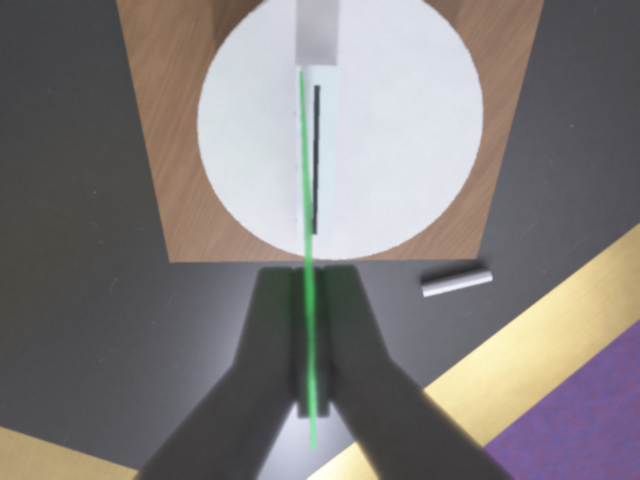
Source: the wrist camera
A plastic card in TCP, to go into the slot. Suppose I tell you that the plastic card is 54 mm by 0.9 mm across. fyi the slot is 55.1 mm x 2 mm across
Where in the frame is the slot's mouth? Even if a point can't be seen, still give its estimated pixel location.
(315, 167)

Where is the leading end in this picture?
(303, 156)

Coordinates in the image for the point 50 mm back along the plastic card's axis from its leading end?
(306, 235)

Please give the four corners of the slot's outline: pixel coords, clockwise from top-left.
(313, 86), (320, 86), (317, 234), (312, 234)

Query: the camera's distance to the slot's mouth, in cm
15.0 cm

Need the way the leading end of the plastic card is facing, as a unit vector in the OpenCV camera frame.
[-0.05, -0.53, 0.85]

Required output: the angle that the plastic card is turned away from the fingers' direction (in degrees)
3 degrees

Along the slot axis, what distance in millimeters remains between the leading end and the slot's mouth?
4.3 mm

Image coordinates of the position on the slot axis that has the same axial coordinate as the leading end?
(316, 172)

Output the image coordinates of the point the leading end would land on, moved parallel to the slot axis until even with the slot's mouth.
(302, 152)

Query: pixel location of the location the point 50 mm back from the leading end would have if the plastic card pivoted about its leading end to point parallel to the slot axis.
(306, 235)

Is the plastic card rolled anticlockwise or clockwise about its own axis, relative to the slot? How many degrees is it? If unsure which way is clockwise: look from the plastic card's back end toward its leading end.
anticlockwise, 1 degree

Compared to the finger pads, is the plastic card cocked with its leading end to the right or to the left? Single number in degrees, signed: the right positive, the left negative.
0

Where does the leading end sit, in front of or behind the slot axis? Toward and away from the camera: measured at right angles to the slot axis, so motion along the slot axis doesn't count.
in front

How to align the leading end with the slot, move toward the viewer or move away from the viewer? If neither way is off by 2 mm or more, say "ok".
away

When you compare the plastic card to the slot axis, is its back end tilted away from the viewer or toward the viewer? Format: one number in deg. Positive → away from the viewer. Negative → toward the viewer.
0
